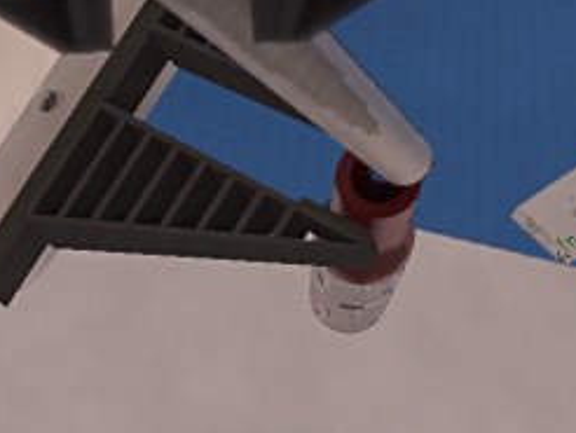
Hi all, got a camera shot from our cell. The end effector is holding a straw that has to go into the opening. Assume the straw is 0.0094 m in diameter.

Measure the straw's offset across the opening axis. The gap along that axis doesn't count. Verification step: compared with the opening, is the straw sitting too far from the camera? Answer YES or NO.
YES
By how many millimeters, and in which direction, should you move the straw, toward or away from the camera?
1 mm toward the camera
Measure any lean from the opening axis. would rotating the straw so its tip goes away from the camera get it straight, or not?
no
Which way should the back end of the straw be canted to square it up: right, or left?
It should be canted right.
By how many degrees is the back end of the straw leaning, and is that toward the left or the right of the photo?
12°, toward the left.
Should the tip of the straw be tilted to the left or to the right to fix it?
The tip should be tilted to the left.
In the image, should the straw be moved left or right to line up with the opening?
Left
